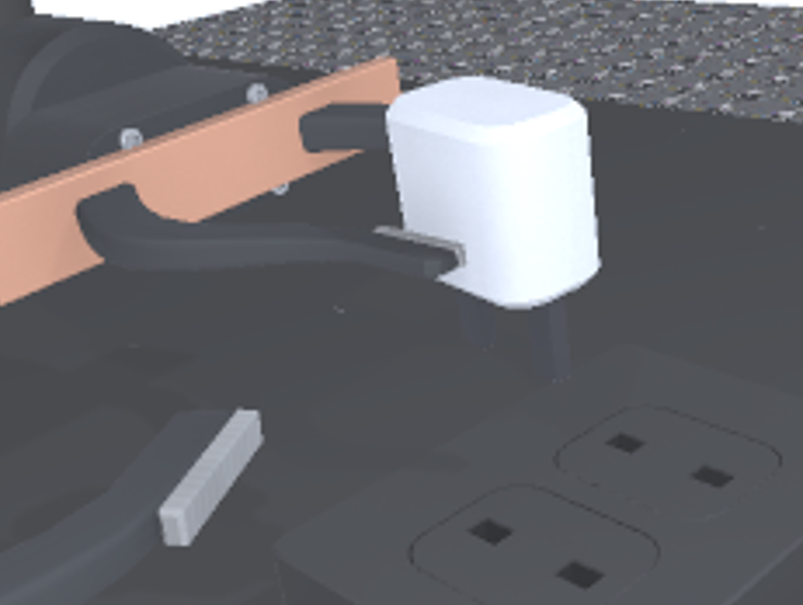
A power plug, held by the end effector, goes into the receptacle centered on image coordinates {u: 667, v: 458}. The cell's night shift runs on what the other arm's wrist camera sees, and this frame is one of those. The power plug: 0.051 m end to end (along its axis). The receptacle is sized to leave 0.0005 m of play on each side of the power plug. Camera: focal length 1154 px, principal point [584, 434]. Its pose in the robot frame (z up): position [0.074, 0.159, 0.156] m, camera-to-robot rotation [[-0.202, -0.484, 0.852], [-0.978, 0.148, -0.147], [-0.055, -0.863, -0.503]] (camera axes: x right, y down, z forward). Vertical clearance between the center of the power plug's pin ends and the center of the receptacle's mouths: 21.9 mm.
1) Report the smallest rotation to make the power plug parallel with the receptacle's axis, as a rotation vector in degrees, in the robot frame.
[2, 1, 0]
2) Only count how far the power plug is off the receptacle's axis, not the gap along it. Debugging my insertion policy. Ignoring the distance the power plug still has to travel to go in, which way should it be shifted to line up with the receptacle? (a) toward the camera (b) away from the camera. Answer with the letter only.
a
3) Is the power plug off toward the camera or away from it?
away
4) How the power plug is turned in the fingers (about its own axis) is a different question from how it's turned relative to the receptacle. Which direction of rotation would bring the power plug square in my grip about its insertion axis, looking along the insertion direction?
Counterclockwise
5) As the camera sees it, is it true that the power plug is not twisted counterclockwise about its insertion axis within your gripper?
Yes
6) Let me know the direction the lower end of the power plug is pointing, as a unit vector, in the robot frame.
[0.03, -0.04, -1.00]
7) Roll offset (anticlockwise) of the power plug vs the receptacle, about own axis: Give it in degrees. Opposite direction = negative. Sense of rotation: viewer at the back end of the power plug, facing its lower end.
-6
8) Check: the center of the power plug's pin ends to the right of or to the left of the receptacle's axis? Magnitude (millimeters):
29 mm left
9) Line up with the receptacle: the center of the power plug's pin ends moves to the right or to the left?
right
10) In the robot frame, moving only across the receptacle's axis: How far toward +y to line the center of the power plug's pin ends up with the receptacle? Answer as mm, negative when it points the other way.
-27
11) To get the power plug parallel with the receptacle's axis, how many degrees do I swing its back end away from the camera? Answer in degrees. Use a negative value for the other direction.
2
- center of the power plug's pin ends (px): [516, 358]
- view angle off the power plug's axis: 62°
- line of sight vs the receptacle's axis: 58°
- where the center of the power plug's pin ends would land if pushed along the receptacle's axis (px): [525, 454]
